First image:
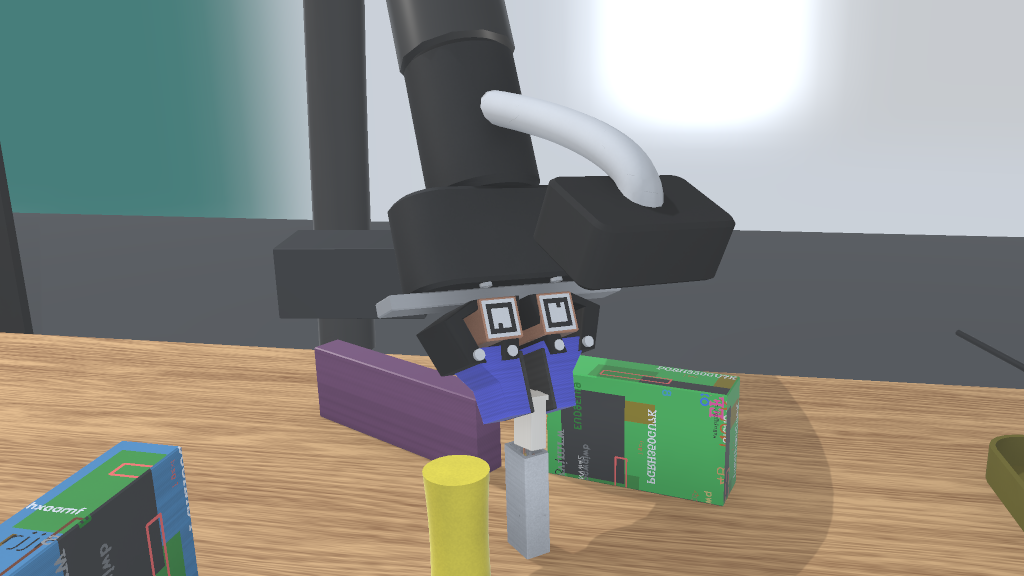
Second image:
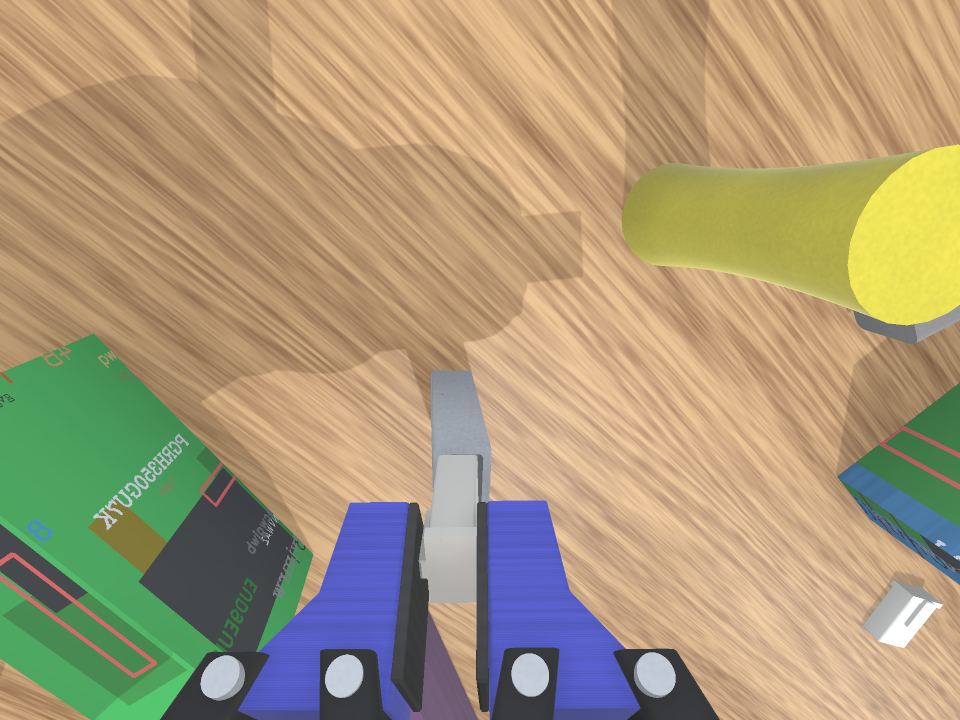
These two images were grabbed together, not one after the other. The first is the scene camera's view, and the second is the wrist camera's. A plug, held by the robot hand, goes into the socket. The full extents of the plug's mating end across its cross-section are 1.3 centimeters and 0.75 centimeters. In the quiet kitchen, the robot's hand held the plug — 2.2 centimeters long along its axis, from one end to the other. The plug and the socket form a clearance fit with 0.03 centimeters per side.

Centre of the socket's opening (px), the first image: [526, 447]
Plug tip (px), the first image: [529, 446]
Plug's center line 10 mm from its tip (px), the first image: [529, 421]
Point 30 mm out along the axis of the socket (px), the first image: [524, 378]
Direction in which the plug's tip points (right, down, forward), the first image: [0.00, 0.99, 0.12]
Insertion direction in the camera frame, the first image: [0.03, 0.96, 0.28]
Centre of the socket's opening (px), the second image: [462, 484]
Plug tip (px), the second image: [458, 481]
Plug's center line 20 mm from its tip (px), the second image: [453, 561]
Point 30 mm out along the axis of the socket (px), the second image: [476, 597]
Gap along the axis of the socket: 1.2 mm
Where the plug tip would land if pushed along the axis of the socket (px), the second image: [458, 477]
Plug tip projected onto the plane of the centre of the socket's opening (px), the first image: [529, 448]
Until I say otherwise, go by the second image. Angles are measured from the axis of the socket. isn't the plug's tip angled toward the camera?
yes
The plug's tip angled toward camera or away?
toward
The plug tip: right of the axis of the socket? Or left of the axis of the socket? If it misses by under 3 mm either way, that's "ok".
ok
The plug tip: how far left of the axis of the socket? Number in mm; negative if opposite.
0.6
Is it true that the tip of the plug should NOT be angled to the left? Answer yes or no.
no
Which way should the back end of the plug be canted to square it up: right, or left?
It should be canted right.
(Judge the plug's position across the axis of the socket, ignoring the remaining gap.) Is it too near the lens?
Yes
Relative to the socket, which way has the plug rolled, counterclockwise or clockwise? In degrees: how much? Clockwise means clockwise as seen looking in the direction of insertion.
Counterclockwise, 3°
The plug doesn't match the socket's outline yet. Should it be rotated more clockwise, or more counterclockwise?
It should be rotated more clockwise.
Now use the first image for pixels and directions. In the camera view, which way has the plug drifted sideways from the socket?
To the right
